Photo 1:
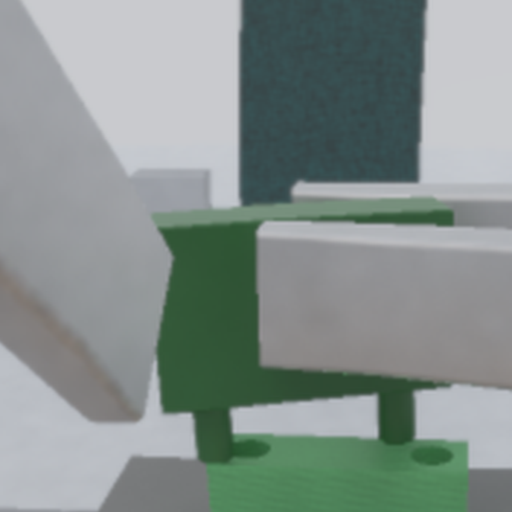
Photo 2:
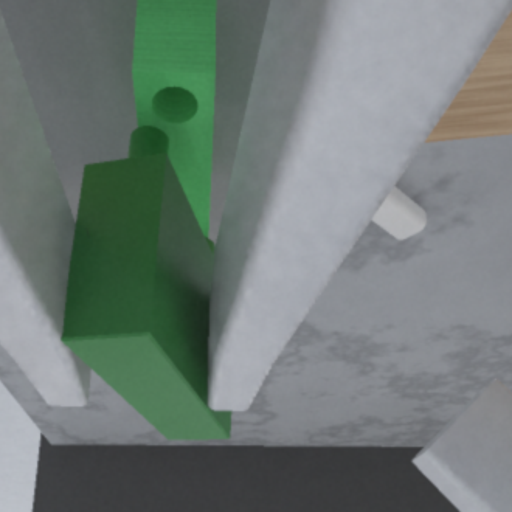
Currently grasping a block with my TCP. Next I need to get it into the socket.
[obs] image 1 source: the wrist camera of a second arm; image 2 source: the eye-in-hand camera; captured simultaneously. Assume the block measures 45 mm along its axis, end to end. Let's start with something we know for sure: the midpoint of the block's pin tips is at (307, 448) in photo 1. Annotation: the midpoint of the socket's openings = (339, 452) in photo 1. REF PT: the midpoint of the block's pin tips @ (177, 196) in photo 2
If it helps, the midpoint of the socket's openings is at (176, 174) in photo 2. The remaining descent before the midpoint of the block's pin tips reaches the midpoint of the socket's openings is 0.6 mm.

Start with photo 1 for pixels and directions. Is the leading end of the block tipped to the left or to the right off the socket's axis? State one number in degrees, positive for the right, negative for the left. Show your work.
Leading end at (307, 448)
30 mm back along its center line: (300, 291)
If it were straight, that would be at (303, 293)
The difference has a component of 3.9 px to the left
At about 5.66 px/mm, that's 3.9 / 5.66 = 0.7 mm
Its back end leans asin(0.7 / 30) = 1° that way, so its leading end points to the right
Answer: 1

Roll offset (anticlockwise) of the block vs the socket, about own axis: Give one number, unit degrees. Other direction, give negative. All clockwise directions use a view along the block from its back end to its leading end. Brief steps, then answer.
Across its leading end, its midline runs from (197, 459) to (414, 437)
Matched to the socket, that would run from (200, 447) to (417, 449)
So it's rolled about 16° anticlockwise
Answer: 16

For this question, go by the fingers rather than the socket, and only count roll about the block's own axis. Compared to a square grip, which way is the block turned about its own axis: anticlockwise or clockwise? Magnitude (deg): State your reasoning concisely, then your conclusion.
Across its leading end, its midline runs from (197, 459) to (414, 437)
Square in the fingers, that would run from (200, 446) to (417, 450)
So it's rolled about 17° anticlockwise
Answer: 17° anticlockwise

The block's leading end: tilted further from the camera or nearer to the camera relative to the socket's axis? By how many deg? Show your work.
Leading end at (307, 448)
30 mm back along its center line: (300, 291)
If it were straight, that would be at (303, 293)
The difference has a component of 2.5 px further from the camera
At about 1.73 px/mm, that's 2.5 / 1.73 = 1.4 mm
Its back end leans asin(1.4 / 30) = 3° that way, so its leading end points nearer to the camera
Answer: 3° nearer
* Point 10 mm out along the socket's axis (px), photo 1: (338, 402)
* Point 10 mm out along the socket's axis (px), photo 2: (175, 215)
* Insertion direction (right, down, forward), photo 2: [0.02, -0.93, 0.36]
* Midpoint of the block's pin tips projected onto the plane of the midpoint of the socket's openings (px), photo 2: (177, 194)
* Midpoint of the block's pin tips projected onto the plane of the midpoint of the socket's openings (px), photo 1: (307, 451)
